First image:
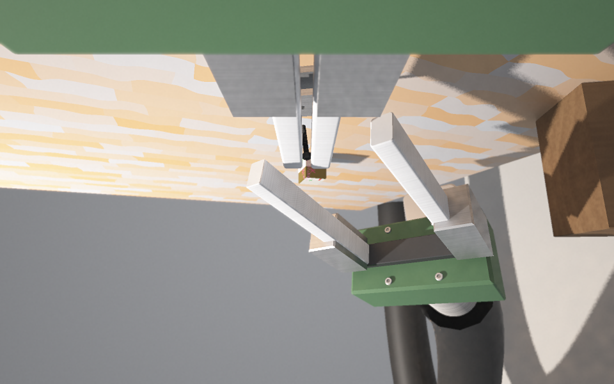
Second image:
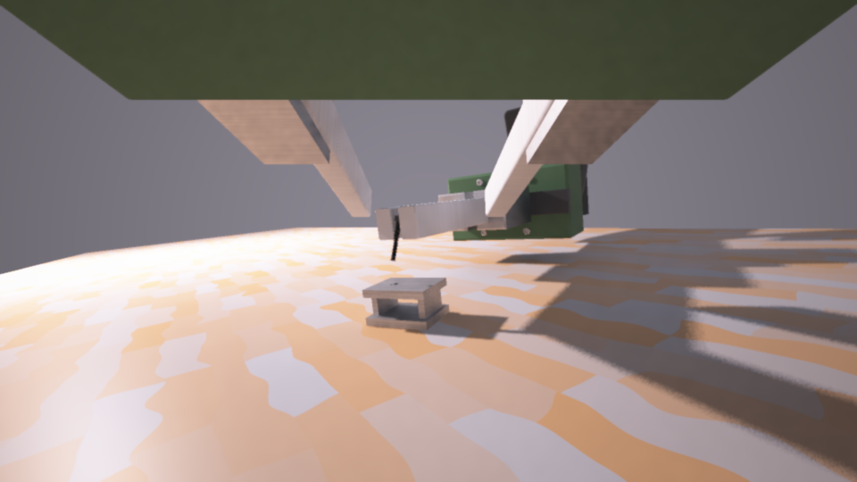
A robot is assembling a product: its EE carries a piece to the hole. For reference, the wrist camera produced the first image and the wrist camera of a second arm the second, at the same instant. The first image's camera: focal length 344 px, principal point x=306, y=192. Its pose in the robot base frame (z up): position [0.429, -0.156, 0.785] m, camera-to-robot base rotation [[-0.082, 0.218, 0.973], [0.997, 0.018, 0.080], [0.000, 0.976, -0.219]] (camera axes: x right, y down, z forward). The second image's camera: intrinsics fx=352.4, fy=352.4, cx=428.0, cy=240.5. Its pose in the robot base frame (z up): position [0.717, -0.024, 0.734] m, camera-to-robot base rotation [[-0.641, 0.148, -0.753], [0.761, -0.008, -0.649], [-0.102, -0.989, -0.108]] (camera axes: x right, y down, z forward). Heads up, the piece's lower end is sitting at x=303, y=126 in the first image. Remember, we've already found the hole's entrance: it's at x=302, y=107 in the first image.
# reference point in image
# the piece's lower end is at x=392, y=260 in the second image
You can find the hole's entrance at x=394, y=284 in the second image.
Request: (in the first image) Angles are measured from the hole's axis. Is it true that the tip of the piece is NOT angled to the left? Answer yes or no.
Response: no
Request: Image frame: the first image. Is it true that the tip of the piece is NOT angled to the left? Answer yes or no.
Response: no
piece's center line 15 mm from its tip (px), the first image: x=305, y=148
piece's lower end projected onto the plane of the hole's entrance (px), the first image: x=303, y=107
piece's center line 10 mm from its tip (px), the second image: x=396, y=239
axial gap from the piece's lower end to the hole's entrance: 11 mm
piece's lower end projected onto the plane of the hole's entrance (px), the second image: x=395, y=284
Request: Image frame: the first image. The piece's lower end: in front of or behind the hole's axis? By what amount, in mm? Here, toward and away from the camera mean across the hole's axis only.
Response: 0 mm
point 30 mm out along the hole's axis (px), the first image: x=301, y=159
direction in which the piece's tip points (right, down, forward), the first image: [-0.10, -0.87, 0.48]
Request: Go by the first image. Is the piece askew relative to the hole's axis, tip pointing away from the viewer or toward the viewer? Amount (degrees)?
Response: away, 16 deg
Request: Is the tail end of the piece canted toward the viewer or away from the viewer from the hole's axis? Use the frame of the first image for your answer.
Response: toward
